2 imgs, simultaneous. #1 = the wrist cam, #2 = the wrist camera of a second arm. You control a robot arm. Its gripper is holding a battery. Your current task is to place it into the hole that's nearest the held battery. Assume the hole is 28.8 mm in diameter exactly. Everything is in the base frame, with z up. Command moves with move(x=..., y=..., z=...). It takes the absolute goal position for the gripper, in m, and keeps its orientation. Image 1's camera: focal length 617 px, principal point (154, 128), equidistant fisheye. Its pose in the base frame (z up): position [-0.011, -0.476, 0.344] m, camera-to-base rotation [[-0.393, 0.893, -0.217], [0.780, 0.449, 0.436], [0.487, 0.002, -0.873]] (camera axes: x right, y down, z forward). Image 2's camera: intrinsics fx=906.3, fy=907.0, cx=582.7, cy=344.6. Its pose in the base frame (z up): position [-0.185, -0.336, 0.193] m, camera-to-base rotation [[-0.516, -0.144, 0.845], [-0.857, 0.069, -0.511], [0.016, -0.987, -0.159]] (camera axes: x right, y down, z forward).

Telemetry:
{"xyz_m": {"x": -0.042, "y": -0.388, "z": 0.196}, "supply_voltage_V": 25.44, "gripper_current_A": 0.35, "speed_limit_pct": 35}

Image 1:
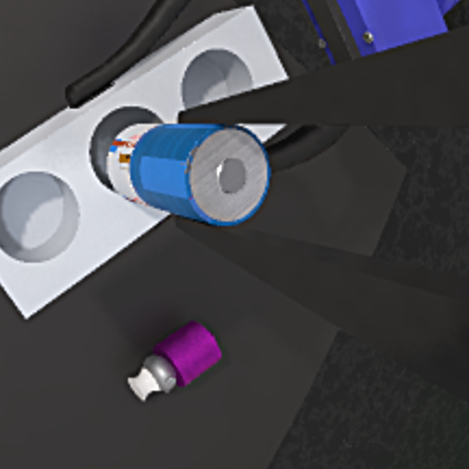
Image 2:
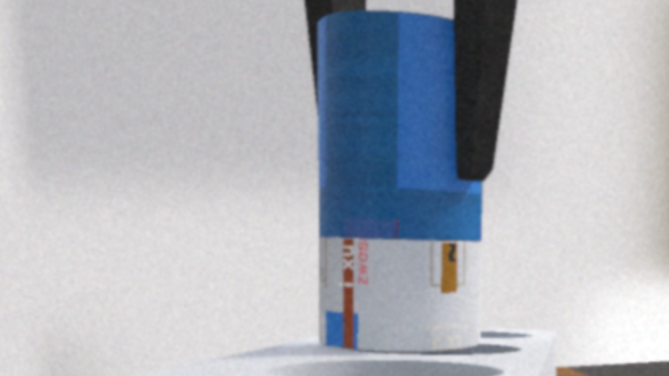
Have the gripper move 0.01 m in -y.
move(x=-0.042, y=-0.398, z=0.196)
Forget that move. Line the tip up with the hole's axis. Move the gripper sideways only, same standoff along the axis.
move(x=-0.044, y=-0.393, z=0.196)
